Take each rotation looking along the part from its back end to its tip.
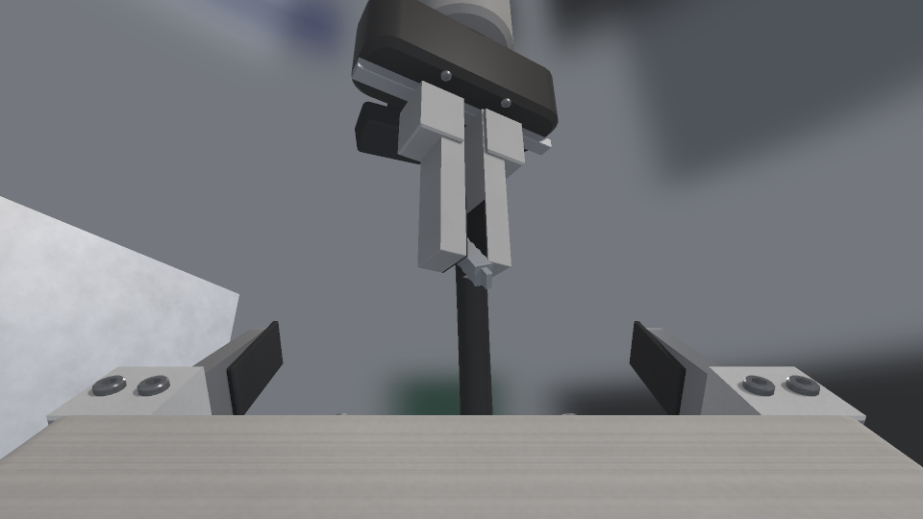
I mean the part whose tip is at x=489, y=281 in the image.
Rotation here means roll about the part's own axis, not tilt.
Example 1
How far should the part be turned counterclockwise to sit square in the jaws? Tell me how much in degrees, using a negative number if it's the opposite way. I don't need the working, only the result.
23
